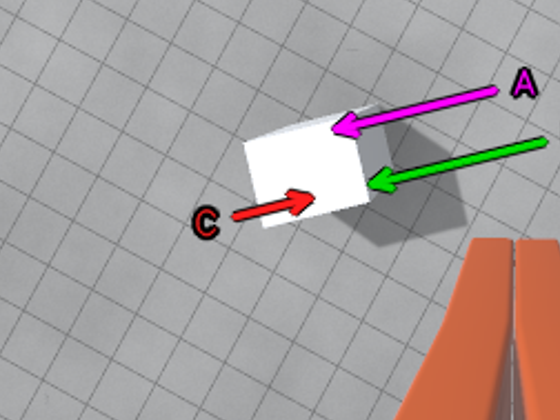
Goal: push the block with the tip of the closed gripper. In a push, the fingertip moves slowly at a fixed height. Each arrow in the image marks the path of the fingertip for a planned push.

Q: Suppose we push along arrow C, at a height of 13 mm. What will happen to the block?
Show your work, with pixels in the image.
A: The push goes from (235, 216) to (309, 198).
In the image, it goes mostly right.
The center of mass is at (326, 160).
The push's line passes below the center of mass.
Pushing right, below the center of mass, turns it counterclockwise.
Answer: It slides, and turns counterclockwise by about 30° (seen from above).
